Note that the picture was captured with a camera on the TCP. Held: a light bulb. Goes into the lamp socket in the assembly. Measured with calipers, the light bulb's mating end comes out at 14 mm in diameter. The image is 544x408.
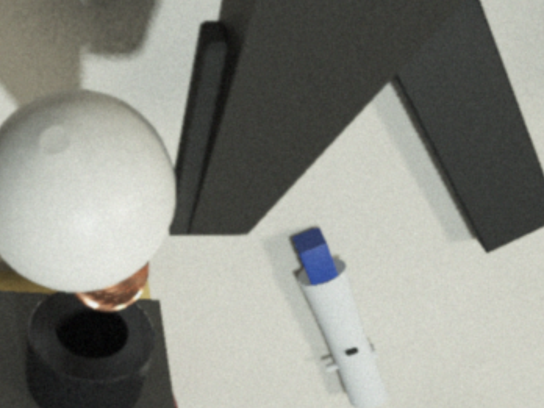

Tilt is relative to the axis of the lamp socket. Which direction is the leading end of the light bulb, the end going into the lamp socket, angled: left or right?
right

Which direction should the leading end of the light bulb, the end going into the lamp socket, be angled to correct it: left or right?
left

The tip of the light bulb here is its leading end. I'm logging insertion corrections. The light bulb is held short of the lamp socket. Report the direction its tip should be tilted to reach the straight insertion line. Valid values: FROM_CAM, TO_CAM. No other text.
TO_CAM

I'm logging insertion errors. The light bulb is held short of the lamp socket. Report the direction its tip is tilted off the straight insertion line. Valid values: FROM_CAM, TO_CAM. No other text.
FROM_CAM

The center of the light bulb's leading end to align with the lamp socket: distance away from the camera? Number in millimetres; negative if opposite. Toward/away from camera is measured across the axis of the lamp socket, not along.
+2.5

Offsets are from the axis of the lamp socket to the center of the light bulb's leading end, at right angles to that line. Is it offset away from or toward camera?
Toward

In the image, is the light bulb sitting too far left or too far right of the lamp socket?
Right

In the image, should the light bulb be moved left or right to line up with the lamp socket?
Left
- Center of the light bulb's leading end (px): [108, 273]
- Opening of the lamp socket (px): [92, 329]
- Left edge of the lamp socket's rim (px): [55, 323]
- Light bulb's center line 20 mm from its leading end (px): [89, 224]
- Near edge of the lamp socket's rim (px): [86, 358]

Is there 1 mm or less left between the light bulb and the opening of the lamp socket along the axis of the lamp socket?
No
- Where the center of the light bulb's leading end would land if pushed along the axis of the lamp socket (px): [97, 340]
